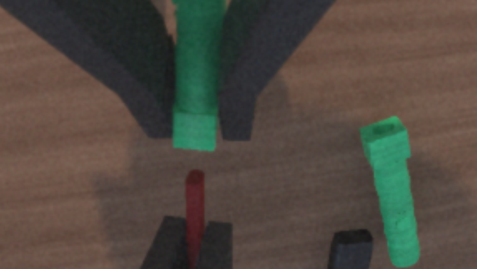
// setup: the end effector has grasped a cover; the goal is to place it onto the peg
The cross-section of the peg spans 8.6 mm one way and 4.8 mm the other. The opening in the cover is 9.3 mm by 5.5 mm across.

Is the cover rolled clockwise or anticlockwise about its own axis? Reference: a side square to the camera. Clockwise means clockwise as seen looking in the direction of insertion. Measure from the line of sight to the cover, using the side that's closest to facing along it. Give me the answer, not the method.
Clockwise
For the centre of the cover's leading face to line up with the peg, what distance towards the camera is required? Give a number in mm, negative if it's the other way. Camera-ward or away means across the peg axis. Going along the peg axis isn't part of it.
4.3
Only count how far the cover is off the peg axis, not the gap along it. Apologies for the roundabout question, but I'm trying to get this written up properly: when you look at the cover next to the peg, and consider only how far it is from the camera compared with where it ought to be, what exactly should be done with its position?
Move it closer to the camera
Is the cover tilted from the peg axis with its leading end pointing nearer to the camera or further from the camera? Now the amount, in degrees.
11° further
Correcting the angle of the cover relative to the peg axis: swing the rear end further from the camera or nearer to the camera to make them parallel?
Further
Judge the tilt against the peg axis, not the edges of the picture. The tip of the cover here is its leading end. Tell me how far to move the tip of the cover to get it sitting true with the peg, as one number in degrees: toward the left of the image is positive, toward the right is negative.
-2°
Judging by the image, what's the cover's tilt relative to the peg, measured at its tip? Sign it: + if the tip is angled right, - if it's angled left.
-2°
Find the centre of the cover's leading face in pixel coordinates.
[196, 132]
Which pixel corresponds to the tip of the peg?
[194, 176]
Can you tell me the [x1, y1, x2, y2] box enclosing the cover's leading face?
[172, 114, 219, 152]
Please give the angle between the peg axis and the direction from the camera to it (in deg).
58
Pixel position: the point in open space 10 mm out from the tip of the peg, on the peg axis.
[194, 147]
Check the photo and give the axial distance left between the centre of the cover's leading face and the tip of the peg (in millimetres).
12.5
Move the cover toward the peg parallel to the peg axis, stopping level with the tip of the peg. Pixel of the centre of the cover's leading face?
[197, 169]
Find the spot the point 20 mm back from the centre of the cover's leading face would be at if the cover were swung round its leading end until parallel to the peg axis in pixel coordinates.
[196, 68]
